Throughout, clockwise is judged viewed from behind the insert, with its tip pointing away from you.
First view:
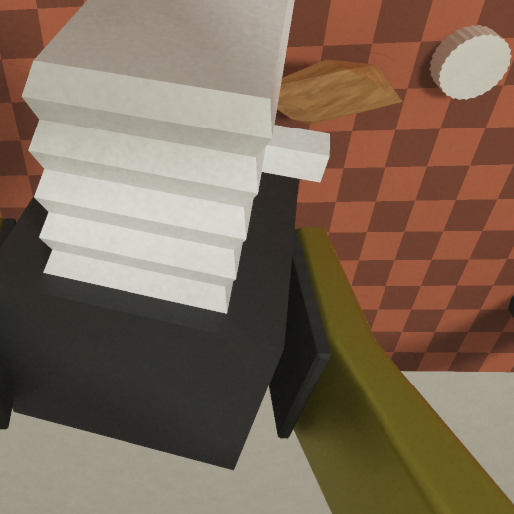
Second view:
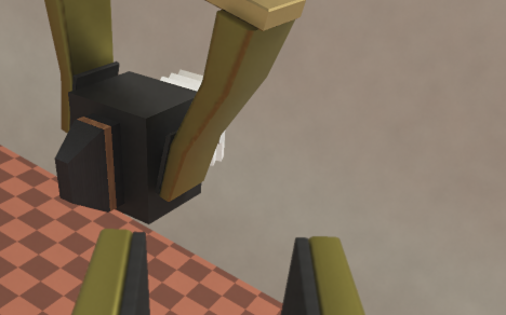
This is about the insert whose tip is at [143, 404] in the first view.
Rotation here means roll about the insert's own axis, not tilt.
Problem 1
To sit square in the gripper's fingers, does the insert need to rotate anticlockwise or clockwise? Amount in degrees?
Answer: 14° anticlockwise
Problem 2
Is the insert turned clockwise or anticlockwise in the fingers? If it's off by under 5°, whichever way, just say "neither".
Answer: Clockwise
